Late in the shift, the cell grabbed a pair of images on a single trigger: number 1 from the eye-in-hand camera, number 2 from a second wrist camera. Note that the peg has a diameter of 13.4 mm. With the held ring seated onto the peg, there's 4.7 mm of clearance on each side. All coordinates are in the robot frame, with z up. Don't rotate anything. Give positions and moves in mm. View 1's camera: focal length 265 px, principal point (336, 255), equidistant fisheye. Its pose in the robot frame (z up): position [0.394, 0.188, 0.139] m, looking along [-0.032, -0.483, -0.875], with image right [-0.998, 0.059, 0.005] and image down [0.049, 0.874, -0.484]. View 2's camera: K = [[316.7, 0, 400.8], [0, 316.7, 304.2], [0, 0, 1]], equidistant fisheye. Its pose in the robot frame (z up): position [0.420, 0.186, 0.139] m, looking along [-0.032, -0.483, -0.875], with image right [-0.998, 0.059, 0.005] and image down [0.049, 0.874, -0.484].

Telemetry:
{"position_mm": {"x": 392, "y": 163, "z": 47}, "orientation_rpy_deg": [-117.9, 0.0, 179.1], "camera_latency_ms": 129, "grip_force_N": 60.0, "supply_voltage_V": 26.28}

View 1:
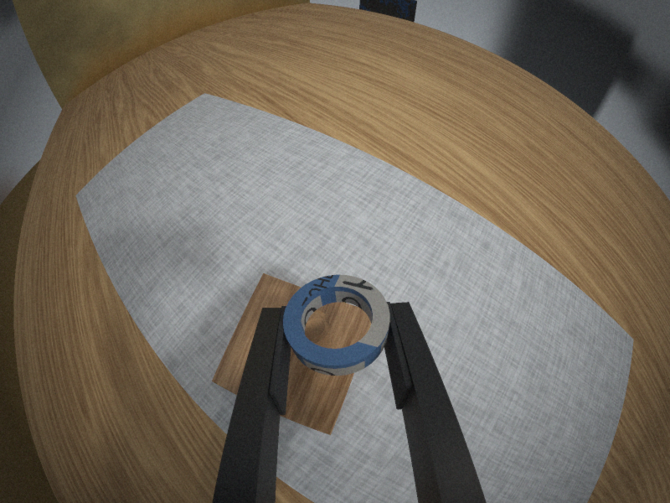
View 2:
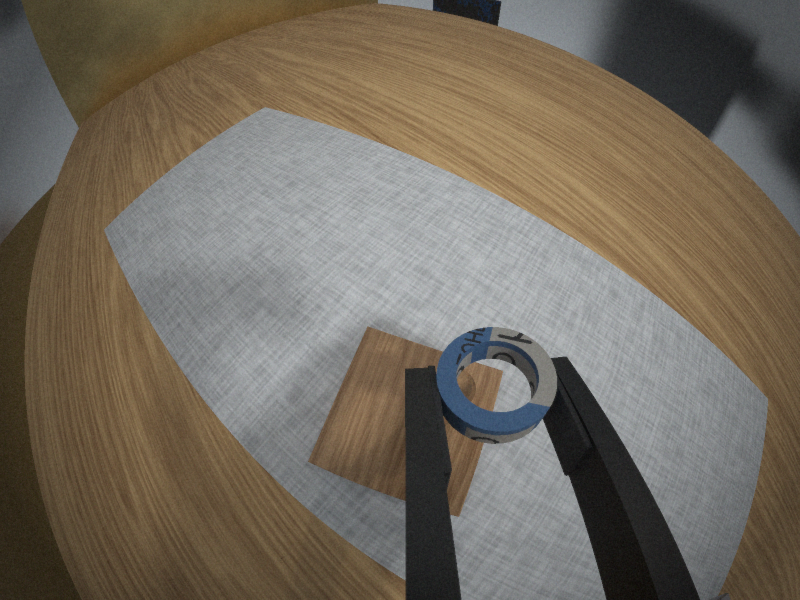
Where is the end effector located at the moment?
{"x": 392, "y": 163, "z": 47}
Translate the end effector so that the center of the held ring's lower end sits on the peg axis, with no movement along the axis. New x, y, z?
{"x": 402, "y": 159, "z": 47}
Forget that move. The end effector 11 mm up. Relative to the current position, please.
{"x": 0, "y": 0, "z": 11}
